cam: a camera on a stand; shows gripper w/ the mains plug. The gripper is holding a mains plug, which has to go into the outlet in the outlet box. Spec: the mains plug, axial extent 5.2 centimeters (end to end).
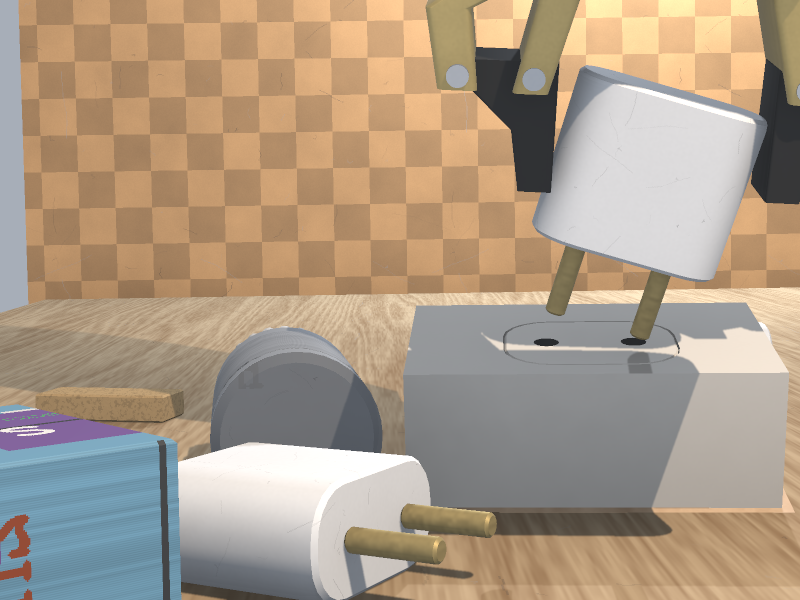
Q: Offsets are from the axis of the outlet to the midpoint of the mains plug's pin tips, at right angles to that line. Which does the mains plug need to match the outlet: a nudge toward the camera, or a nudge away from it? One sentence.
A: It needs a nudge away from the camera.

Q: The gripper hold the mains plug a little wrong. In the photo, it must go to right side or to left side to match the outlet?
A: Left side

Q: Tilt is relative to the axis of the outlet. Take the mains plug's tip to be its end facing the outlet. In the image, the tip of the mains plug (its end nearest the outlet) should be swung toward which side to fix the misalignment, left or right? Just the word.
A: right
